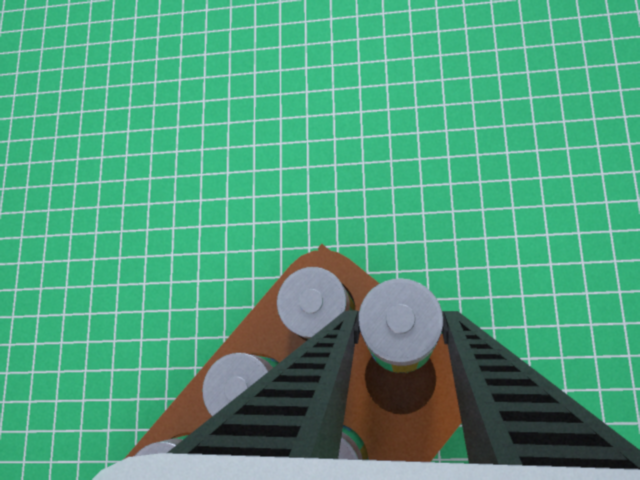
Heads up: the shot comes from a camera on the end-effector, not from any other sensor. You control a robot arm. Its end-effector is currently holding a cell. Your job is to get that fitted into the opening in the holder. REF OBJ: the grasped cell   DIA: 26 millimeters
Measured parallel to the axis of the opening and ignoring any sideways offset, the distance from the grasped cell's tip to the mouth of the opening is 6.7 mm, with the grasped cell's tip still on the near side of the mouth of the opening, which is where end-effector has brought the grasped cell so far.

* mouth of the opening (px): x=400, y=377
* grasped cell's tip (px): x=400, y=339
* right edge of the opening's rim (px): x=436, y=377
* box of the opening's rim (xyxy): [364, 341, 436, 414]
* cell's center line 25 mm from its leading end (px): x=400, y=330
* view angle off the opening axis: 1°
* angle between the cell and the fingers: 28°
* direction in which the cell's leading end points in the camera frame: [0.13, 0.28, 0.95]
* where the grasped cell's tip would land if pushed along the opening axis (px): x=400, y=340
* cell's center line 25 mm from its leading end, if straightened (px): x=400, y=333
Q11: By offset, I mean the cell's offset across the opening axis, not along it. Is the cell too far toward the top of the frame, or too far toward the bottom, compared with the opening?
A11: Too far toward the top
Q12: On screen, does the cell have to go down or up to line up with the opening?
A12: Down
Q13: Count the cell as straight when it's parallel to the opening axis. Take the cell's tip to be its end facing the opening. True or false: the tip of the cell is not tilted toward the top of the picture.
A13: True
